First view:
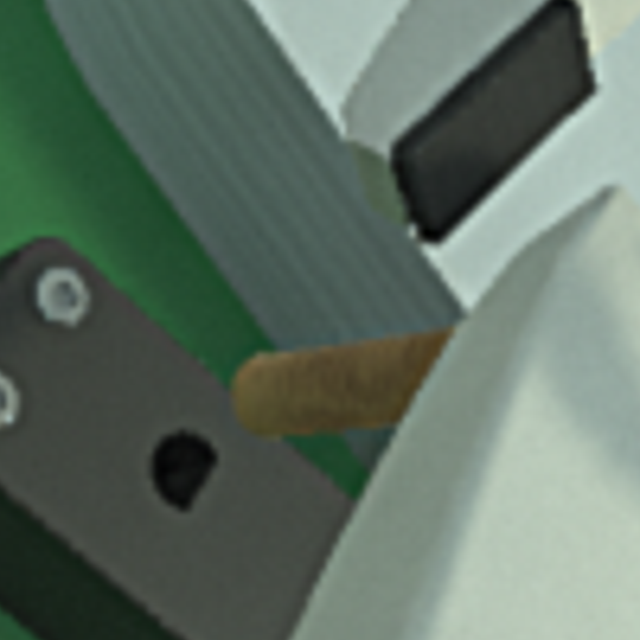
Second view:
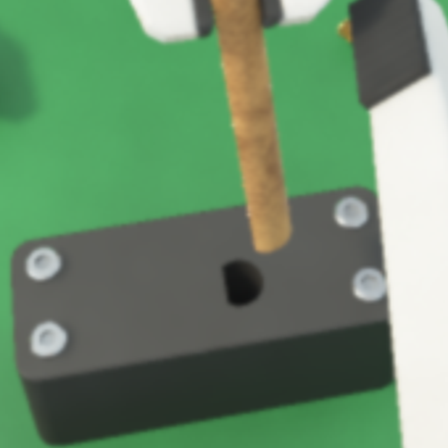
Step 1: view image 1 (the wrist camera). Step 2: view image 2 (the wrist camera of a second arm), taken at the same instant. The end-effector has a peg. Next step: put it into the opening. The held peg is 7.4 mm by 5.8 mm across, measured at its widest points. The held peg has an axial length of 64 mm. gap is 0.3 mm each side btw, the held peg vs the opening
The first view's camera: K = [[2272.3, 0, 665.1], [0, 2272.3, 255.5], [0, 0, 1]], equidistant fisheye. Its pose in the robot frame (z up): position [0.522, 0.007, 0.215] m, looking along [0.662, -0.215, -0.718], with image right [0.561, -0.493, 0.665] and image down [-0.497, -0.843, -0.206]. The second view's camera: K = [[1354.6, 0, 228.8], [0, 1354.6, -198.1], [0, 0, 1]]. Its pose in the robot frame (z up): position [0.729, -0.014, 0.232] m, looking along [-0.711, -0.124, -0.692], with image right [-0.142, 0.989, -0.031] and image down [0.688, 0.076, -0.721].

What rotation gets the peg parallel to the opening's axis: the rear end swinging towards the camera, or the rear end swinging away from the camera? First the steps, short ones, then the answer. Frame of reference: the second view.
If it were straight, the peg would be seen about 29° from end-on
It's seen about 32° from end-on
Its rear end leans 32 - 29 = 3° away from the camera, so its tip points towards the camera
=> towards
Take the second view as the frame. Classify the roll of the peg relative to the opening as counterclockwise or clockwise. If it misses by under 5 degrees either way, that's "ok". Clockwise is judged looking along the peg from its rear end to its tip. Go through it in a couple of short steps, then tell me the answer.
Across its tip, its midline runs from [247, 233] to [285, 225]
Matched to the opening, that would run from [247, 233] to [285, 225]
So it's rolled about 0°
=> ok
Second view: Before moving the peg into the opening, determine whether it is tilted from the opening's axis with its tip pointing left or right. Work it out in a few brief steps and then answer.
Tip at [266, 229]
50 mm back along its center line: [231, 12]
If it were straight, that would be at [261, 27]
The difference has a component of 29.9 px left
At about 7.99 px/mm, that's 29.9 / 7.99 = 3.7 mm
Its rear end leans asin(3.7 / 50) = 4° that way, so its tip points right
=> right
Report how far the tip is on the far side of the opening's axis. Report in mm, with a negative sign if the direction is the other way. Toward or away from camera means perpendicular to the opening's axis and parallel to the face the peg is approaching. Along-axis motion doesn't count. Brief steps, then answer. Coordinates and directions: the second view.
The second view: tip at [266, 229], opening at [239, 282]
The first view: tip at [266, 397], opening at [186, 470]
Let g be the gap along the axis, d the offset away from the second view's camera, and s the offset to the right in the second view
s ≈ 4.5 mm
In the second view it looks 7.3 mm out along the axis: 0.45 g + 0.89 d - 0.02 s = 7.3
In the first view it looks 8.7 mm out along the axis: 0.52 g - 0.74 d - 0.44 s = 8.7
Solving: g = 18.8 mm, d = -1.2 mm
=> -1.2
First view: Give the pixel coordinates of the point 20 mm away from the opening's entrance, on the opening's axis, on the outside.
[297, 441]
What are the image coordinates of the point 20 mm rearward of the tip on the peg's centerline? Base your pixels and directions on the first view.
[399, 380]
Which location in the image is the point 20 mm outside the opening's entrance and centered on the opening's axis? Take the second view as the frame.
[235, 219]
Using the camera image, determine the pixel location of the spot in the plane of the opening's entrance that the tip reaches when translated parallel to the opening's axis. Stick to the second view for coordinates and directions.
[267, 289]
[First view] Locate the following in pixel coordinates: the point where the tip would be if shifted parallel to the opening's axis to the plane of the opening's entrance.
[163, 427]
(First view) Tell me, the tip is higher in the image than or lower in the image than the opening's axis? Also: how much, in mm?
higher, 4.6 mm
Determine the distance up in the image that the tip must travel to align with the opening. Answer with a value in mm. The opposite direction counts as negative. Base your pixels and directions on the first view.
-4.6
